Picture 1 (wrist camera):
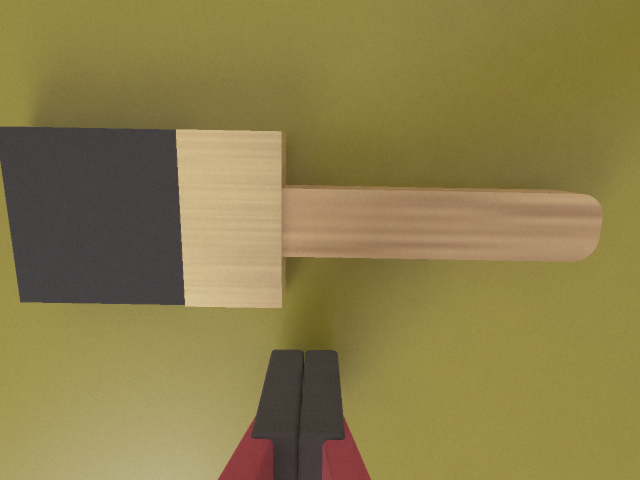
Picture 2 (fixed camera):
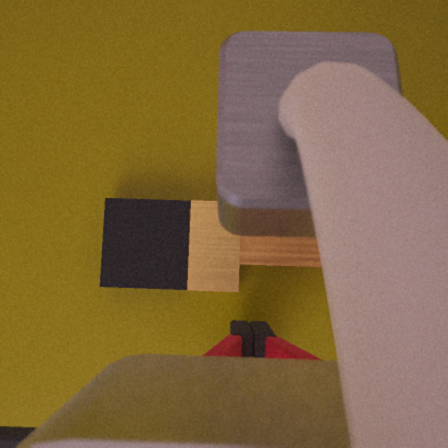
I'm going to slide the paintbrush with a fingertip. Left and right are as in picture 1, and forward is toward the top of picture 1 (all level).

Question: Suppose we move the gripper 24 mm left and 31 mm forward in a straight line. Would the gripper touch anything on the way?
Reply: Yes
